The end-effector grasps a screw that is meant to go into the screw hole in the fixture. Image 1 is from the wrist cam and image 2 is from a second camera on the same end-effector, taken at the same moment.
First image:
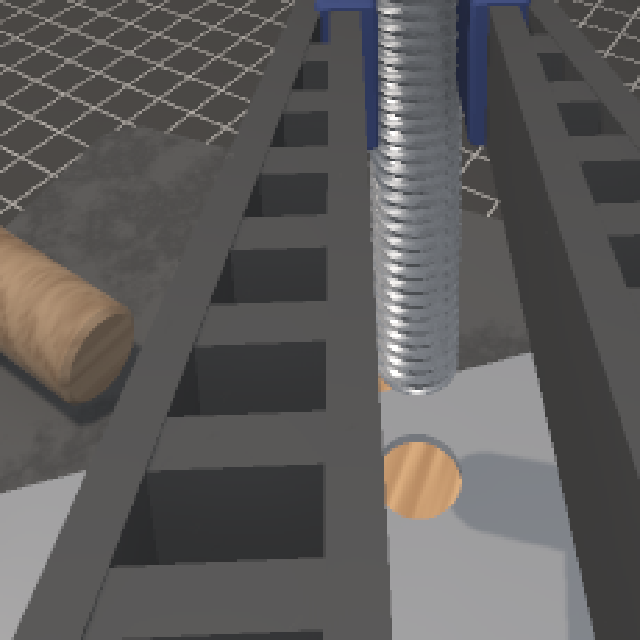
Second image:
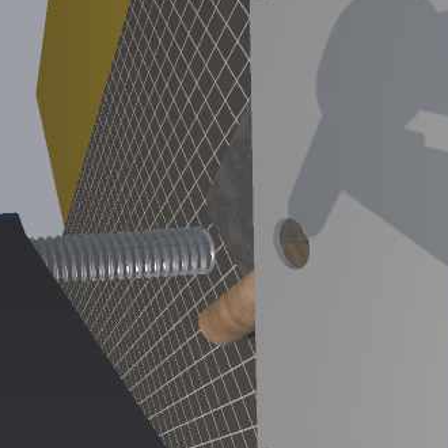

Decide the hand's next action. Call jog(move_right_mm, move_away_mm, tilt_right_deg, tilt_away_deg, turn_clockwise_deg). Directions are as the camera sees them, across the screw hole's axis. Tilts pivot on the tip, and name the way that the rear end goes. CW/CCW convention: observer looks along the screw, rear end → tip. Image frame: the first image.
jog(0.1, 0.2, 0, 0, 0)
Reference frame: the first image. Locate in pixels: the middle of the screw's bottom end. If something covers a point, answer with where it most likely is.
(416, 361)
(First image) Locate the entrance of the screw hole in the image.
(417, 474)
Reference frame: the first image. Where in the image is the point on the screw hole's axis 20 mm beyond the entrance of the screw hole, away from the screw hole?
(416, 369)
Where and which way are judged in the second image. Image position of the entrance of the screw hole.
(290, 243)
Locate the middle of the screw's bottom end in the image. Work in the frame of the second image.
(204, 249)
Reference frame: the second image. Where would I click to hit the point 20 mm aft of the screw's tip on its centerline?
(124, 254)
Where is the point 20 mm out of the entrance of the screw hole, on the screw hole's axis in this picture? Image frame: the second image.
(210, 248)
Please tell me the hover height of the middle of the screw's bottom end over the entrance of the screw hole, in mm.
21.7
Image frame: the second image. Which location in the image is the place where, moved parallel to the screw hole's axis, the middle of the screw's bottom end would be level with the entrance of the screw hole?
(290, 244)
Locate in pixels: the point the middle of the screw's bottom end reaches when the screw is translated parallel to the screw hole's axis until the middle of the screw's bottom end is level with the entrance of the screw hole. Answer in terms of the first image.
(417, 476)
